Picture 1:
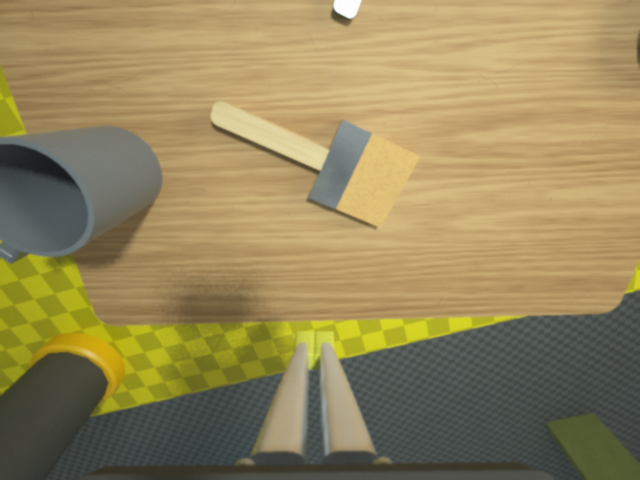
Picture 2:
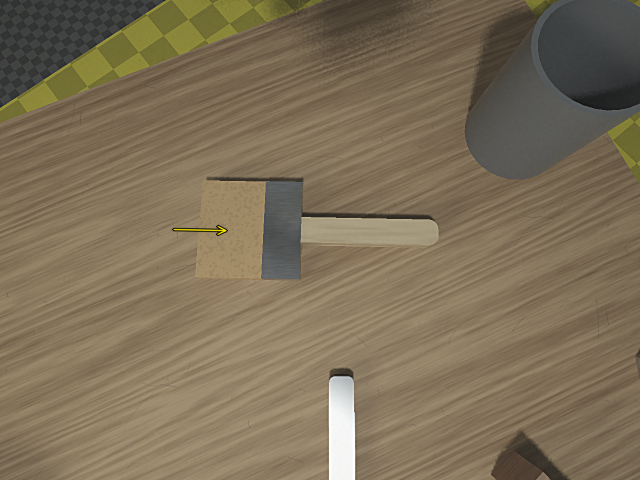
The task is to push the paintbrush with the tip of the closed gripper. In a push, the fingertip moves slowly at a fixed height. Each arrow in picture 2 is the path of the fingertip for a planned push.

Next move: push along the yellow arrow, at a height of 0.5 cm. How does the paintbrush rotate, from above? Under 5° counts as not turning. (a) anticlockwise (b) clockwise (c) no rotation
c

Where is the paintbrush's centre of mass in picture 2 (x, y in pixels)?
[288, 231]
